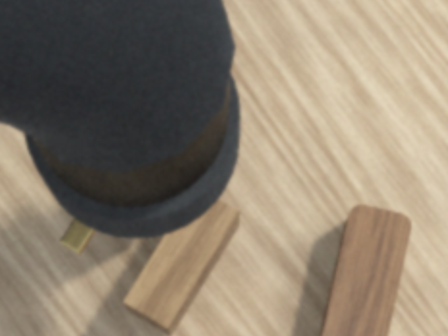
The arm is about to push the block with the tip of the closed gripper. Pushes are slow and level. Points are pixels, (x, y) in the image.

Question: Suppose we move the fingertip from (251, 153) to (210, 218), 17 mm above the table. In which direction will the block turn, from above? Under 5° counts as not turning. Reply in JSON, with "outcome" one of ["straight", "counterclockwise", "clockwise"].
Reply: {"outcome": "straight"}
